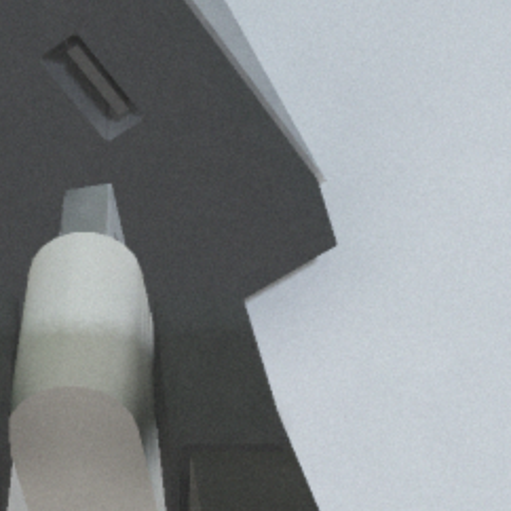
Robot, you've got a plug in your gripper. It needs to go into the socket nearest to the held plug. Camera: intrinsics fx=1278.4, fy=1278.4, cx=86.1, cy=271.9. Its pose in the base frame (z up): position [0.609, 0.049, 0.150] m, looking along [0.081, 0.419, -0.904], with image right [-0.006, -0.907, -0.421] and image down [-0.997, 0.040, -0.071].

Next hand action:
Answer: Tilt the plug's back end 3° to the right, pivoting on its tip. Twist it 25° anticlockwise, as seen from its back end. Move the plug 0.5 mm to the left and 3.9 mm toward the viewer. Then slide it straight in.

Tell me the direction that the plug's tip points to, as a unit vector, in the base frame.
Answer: [0.62, 0.28, -0.73]

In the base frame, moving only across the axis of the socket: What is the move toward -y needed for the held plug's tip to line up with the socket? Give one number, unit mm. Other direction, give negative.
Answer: 0.5

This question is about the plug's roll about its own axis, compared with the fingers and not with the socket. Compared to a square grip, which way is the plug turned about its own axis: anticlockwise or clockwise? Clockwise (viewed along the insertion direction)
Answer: anticlockwise

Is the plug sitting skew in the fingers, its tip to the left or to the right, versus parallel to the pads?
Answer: right
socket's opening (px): (92, 88)
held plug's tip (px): (100, 239)
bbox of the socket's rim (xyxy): [37, 32, 144, 142]
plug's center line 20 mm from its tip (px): (91, 370)
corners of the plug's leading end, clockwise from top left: (63, 189), (111, 181), (135, 287), (89, 294)
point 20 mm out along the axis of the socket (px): (93, 181)
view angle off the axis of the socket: 26°
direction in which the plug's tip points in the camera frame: [0.05, -0.55, 0.83]
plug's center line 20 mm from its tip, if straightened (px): (103, 372)
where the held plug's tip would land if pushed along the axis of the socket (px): (97, 121)
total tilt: 3°
